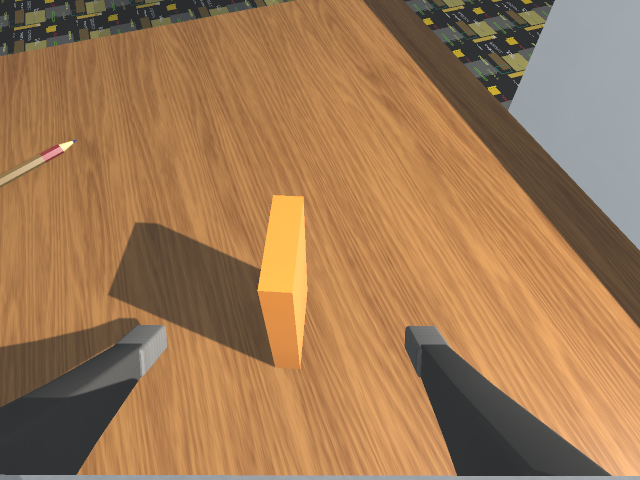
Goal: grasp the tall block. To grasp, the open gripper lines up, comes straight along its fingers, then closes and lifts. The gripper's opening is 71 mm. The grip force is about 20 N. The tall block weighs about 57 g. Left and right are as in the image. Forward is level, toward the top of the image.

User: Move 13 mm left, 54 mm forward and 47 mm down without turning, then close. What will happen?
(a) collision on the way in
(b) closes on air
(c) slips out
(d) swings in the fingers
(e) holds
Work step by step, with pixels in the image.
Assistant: Open fingertips: (190, 266) and (347, 267)
Their height above the table: 74 mm
Way in: clear.
The fingers overlap it by 24 mm from their tips.
Width at the pads: 15 mm
Once gripped, the pads press on it head-on.
Weight: about 57 g
Center of mass: (287, 290)
The pads can hold that.
Answer: e

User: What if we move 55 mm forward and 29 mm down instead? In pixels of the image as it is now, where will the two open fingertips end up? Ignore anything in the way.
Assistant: (211, 241) and (380, 242)

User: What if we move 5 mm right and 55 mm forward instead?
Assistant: (208, 196) and (400, 197)
